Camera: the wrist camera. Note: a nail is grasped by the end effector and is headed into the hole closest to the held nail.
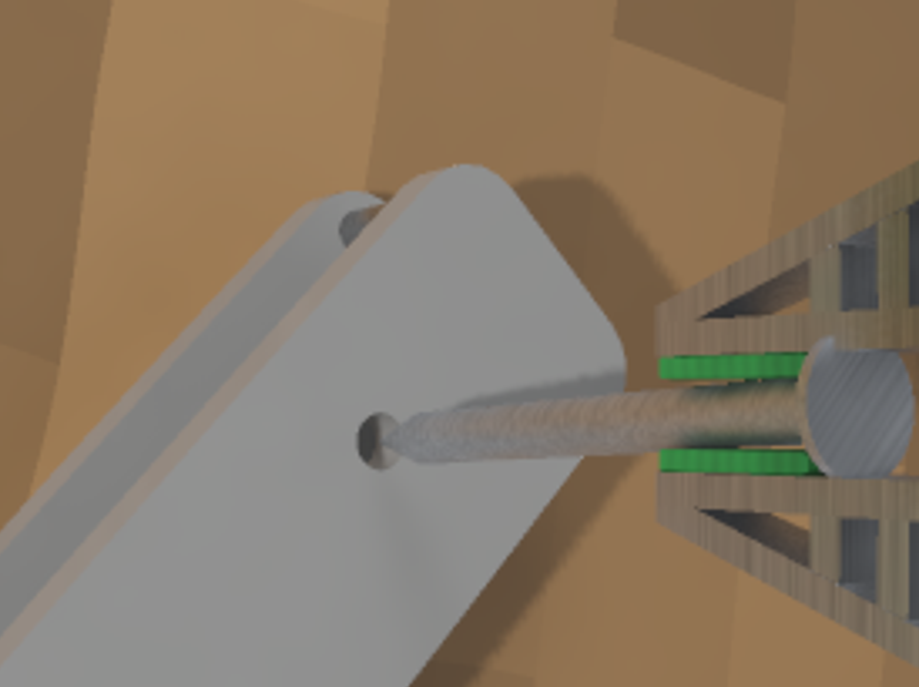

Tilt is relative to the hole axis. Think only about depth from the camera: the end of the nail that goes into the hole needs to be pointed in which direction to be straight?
Toward the camera

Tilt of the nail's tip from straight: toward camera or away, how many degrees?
Away, 3.1°

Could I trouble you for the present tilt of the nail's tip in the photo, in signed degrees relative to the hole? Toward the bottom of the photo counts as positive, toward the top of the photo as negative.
+1.6°

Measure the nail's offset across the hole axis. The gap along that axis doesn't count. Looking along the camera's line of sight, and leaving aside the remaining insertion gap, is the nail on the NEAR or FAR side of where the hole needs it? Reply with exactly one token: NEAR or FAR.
NEAR

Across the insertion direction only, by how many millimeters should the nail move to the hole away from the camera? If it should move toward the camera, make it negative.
+1.5 mm

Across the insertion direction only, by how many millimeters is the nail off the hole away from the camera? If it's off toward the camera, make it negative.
-1.5 mm
